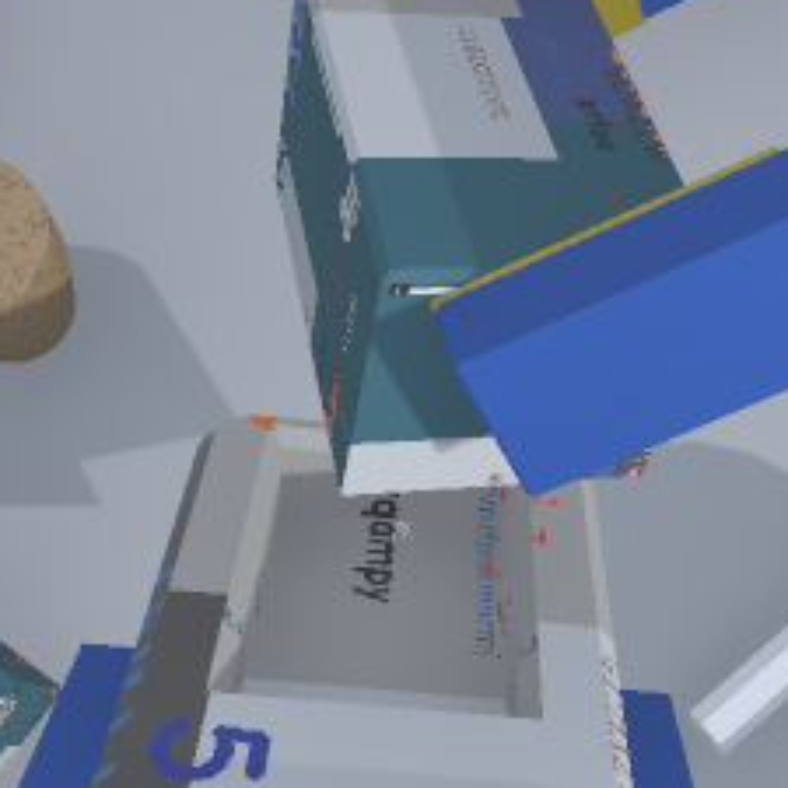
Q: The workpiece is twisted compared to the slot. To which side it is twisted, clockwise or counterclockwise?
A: Counterclockwise

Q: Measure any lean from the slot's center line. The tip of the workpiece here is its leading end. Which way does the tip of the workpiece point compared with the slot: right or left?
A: Left

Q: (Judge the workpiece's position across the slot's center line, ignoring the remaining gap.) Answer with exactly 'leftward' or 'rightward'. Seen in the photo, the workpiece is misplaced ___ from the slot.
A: rightward

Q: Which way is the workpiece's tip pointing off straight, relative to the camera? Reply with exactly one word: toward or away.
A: away
